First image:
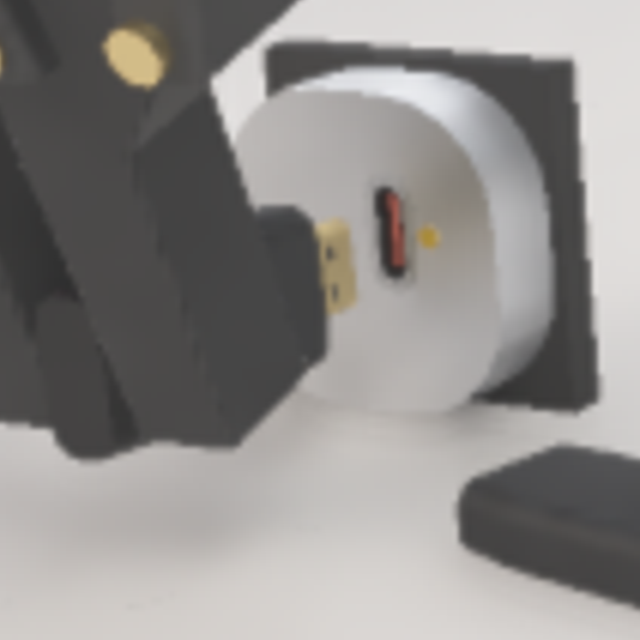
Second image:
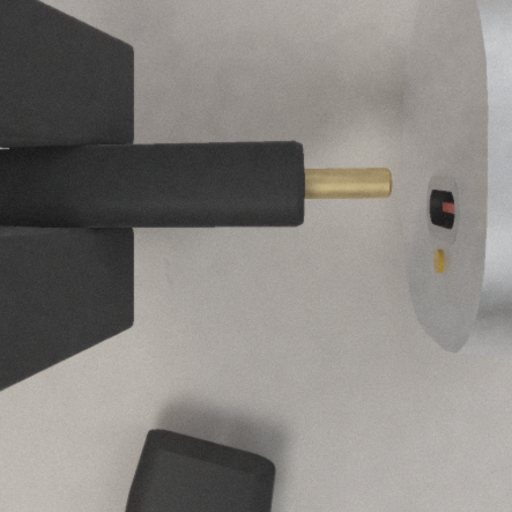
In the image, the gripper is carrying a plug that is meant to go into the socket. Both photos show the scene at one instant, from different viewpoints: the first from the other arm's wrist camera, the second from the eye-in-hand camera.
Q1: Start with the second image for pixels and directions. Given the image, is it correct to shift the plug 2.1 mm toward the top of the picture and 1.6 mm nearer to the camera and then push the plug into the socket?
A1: Not yet. That move goes the wrong way. Shift the plug 2.1 mm toward the bottom of the picture and 1.6 mm nearer to the camera. Then push it straight in.
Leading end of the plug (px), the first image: x=344, y=261
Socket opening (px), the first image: x=390, y=232
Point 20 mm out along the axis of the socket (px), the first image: x=243, y=295
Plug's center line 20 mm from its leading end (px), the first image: x=195, y=327
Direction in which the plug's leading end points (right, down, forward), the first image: [0.45, -0.25, 0.85]
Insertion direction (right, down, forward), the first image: [0.46, -0.24, 0.85]
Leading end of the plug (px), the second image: x=384, y=183
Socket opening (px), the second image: x=441, y=208
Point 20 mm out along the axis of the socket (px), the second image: x=195, y=207
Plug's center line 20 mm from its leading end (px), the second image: x=148, y=185
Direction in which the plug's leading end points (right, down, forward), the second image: [0.98, -0.01, -0.20]
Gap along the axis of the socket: 4.2 mm
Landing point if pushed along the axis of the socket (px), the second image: x=437, y=183
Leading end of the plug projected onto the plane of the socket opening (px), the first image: x=374, y=248
